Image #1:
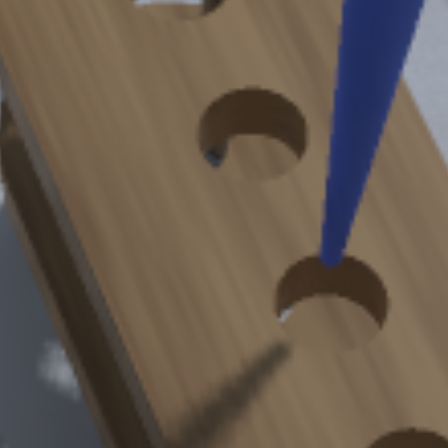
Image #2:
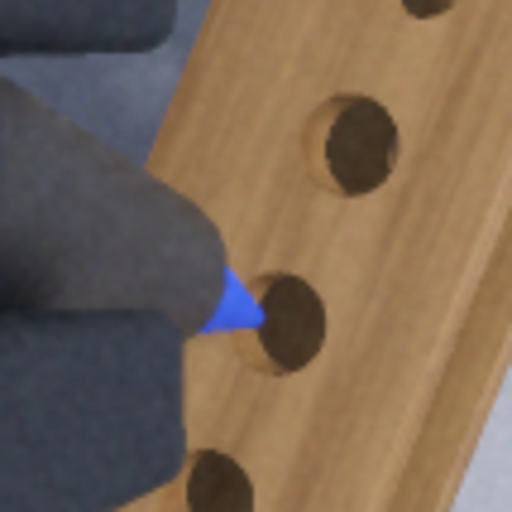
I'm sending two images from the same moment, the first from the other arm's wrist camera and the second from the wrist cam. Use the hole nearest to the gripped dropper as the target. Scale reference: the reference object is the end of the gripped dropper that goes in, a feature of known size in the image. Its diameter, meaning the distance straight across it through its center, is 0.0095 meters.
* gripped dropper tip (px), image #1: (330, 258)
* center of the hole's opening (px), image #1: (331, 302)
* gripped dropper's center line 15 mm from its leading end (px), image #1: (355, 135)
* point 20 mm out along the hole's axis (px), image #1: (342, 182)
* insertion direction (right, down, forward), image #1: [-0.02, 0.43, 0.90]
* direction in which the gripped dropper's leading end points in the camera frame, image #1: [-0.11, 0.61, 0.78]
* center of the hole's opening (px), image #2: (277, 323)
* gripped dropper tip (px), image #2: (254, 317)
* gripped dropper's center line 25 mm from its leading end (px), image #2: (210, 298)
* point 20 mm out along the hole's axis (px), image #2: (196, 329)
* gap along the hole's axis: 6.6 mm
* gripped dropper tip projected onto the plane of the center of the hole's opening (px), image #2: (278, 315)
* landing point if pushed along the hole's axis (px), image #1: (326, 295)

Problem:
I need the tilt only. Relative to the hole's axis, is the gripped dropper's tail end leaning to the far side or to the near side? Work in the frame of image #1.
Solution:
far side

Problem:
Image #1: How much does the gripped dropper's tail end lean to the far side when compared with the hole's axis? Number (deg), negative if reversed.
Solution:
13

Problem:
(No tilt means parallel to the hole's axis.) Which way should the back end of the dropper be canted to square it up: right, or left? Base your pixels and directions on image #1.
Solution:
It should be canted left.

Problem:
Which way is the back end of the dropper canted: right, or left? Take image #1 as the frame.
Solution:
It's canted right.

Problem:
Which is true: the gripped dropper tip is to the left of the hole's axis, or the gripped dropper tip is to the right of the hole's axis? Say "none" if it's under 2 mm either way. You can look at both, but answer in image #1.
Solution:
none

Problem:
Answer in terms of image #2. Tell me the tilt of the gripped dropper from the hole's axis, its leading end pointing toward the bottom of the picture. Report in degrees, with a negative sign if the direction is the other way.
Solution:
4

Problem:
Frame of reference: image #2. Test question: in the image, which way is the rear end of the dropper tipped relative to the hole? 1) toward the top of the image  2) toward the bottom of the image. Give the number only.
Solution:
1
